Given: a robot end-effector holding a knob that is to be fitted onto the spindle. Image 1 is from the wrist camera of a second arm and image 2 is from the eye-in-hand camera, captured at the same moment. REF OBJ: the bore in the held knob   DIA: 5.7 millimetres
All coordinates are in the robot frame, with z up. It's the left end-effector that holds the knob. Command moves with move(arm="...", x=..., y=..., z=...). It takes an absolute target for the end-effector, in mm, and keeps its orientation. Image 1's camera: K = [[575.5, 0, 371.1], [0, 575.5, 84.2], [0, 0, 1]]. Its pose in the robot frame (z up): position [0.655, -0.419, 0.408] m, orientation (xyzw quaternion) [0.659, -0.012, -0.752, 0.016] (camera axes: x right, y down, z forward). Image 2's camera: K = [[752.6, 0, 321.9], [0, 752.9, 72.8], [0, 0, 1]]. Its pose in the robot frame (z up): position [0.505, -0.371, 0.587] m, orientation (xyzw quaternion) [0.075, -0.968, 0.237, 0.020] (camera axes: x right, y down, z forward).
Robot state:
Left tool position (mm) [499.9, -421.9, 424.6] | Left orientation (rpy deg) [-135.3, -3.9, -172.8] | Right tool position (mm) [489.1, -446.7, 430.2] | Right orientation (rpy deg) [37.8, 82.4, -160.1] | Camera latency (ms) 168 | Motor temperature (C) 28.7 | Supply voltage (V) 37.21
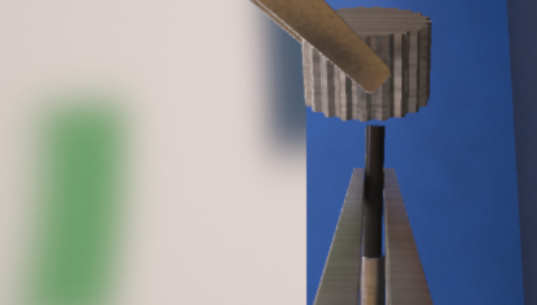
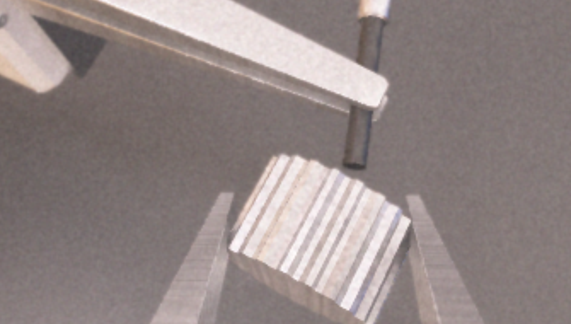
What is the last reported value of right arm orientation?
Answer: [37.8, 82.4, -160.1]

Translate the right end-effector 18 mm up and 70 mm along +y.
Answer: move(arm="right", x=489.1, y=-376.7, z=448.2)
